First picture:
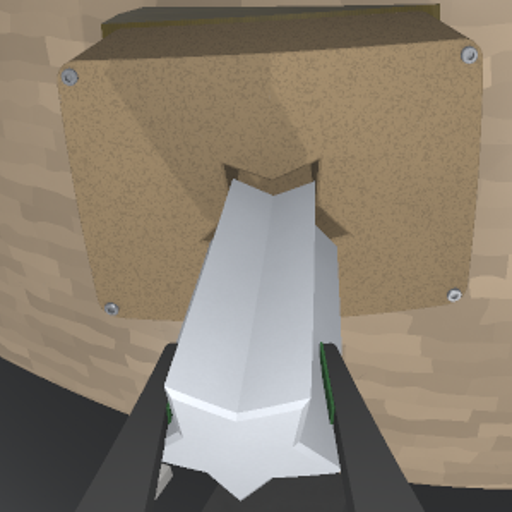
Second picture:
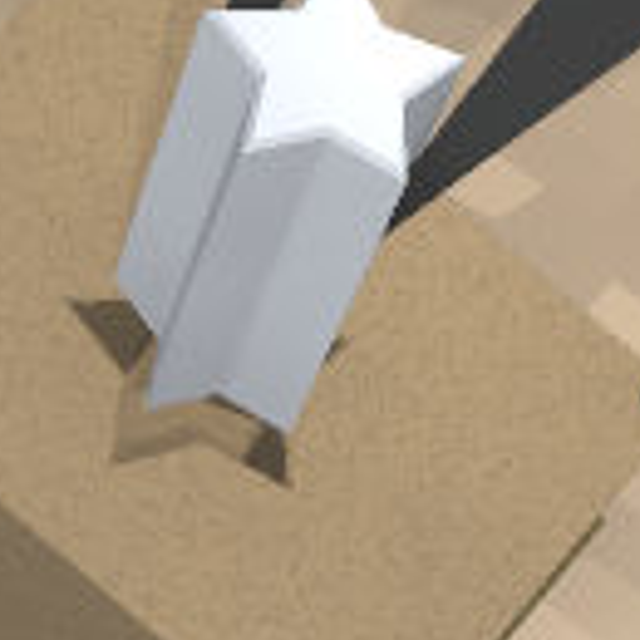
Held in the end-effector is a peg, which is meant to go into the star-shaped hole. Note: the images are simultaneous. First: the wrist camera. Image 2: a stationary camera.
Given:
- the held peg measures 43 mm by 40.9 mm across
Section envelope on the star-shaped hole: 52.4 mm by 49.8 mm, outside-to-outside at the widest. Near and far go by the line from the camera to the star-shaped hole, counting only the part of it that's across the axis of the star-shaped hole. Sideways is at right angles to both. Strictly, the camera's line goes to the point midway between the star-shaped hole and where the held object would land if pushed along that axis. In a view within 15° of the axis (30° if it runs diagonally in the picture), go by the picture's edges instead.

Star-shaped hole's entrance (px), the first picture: (274, 220)
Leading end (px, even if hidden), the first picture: (273, 226)
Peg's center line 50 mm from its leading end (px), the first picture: (259, 320)
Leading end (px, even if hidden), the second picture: (224, 335)
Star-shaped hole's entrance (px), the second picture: (207, 362)
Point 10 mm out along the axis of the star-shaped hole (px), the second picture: (220, 339)
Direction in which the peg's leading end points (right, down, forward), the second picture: [-0.23, 0.46, 0.86]
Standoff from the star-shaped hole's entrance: 7.9 mm
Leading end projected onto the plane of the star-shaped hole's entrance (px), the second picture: (214, 354)
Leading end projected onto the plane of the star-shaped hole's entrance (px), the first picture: (274, 214)

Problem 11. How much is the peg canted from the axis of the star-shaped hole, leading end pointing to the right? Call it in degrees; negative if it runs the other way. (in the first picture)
3

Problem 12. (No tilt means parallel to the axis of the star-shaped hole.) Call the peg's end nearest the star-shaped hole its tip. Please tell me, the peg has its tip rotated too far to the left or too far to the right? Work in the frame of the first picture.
Too far to the right.

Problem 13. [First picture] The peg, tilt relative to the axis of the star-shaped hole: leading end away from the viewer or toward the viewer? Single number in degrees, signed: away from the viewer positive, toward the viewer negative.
0

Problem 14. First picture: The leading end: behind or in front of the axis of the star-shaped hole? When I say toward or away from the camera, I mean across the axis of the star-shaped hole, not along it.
In front
